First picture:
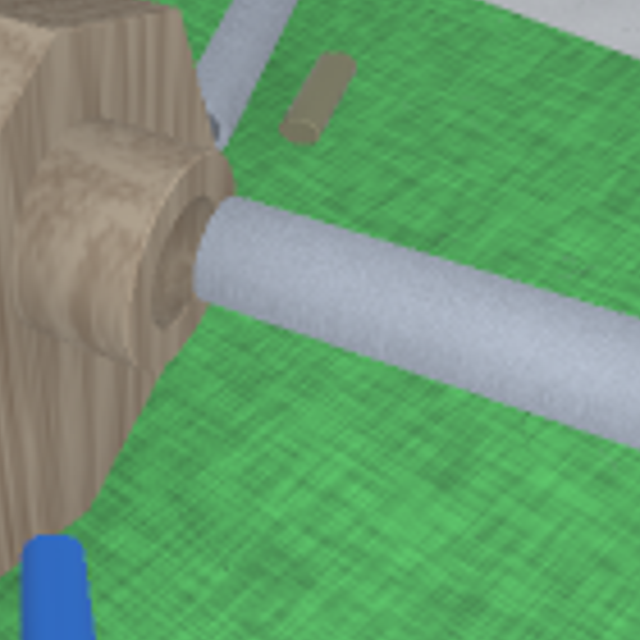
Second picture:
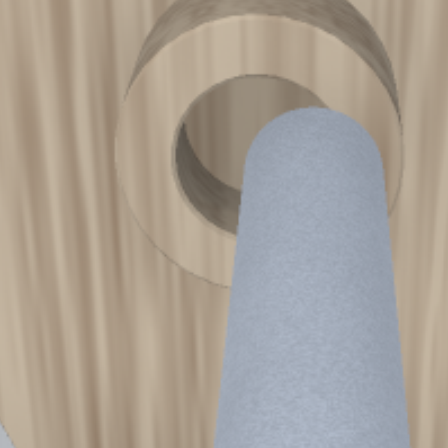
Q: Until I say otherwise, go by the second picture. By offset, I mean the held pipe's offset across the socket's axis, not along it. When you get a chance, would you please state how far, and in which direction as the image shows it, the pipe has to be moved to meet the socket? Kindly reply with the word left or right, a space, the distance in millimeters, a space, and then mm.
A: left 6 mm
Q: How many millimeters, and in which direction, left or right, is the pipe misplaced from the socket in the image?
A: 6 mm, right
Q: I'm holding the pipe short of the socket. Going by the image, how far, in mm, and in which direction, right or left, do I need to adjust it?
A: 6 mm, left
